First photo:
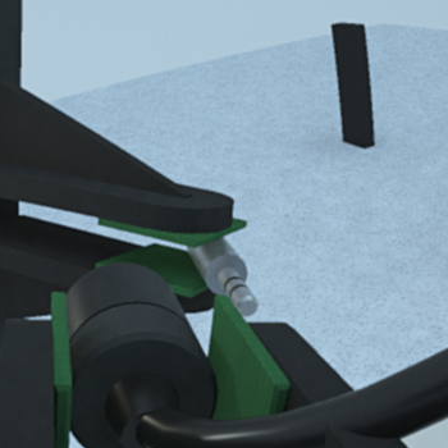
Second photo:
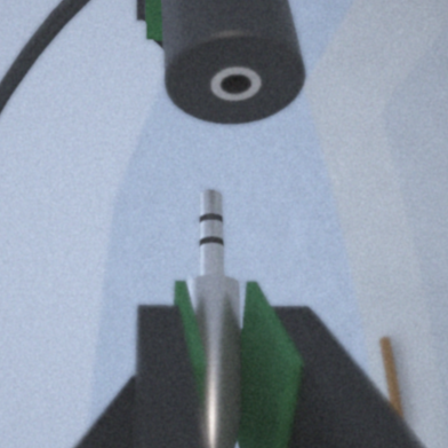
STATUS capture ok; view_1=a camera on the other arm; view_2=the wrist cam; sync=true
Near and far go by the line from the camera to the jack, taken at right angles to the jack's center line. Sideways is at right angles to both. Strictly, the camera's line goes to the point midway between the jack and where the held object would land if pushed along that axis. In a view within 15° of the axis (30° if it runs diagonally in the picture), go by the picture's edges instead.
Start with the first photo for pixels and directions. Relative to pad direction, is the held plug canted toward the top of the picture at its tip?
No
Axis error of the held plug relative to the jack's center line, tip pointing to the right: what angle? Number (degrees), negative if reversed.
-2
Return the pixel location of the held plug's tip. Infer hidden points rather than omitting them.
(248, 307)
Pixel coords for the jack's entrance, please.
(119, 318)
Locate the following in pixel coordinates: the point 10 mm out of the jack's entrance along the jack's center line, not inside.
(112, 293)
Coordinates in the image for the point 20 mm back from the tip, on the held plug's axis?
(218, 263)
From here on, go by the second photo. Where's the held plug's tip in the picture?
(210, 192)
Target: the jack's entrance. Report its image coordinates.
(235, 84)
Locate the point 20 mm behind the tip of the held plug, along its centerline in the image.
(212, 327)
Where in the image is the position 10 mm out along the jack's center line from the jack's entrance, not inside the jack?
(244, 153)
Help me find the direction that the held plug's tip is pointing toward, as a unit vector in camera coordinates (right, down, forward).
[0.04, -0.92, 0.38]
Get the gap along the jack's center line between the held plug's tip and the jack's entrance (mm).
3.2
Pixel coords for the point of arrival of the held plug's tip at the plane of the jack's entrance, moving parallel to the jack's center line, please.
(209, 173)
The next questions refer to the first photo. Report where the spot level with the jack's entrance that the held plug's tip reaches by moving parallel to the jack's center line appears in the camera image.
(254, 315)
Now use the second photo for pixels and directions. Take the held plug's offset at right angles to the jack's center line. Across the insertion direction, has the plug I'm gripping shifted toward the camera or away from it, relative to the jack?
It has shifted away from the camera.
